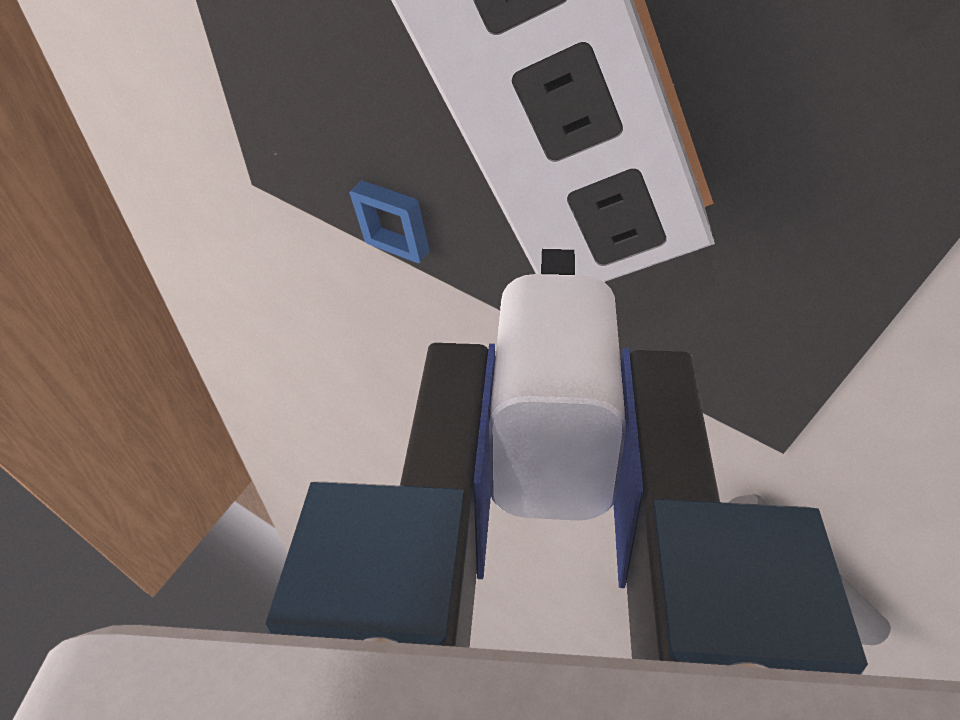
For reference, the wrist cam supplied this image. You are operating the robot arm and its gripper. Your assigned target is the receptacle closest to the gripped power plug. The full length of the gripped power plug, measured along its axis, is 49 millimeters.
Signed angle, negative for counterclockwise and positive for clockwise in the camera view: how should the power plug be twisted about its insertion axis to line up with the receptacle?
-25°
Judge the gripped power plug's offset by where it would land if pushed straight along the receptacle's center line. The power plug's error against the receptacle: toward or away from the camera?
Away
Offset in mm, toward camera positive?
-5.4 mm
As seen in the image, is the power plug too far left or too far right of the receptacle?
Too far left
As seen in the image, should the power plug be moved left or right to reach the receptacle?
Right
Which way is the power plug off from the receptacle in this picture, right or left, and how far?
Left, 2.7 mm
